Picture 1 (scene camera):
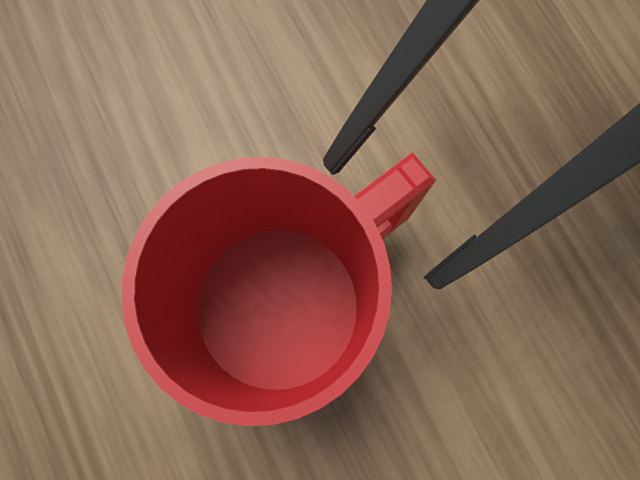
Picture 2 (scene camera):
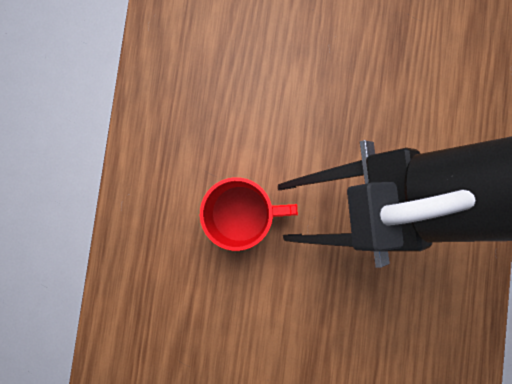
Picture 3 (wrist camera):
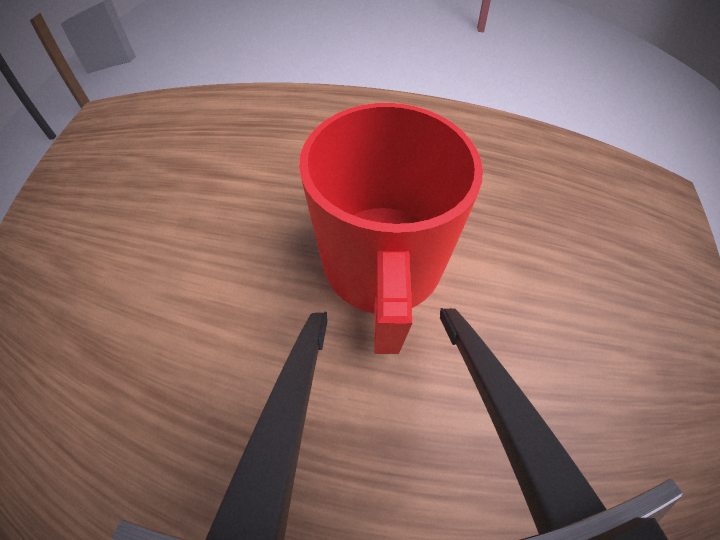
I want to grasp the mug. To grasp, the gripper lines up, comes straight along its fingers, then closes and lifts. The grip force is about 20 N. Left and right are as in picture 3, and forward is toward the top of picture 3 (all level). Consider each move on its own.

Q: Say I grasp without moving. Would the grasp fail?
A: No

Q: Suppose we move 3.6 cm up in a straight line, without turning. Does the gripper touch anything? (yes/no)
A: no

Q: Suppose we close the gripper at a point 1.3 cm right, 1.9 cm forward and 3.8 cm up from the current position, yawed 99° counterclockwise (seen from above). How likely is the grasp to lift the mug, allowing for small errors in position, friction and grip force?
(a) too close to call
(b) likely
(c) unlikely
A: b

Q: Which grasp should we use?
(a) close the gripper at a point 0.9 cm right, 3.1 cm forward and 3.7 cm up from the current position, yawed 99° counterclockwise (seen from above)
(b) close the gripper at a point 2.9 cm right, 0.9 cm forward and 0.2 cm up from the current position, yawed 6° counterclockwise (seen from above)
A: (a)

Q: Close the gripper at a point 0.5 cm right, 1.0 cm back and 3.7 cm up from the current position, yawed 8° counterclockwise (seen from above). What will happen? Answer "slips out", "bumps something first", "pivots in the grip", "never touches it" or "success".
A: slips out

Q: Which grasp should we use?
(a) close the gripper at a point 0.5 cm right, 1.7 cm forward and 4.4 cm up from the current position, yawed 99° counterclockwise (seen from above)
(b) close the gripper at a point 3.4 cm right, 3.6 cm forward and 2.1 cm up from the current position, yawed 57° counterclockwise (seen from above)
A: (a)
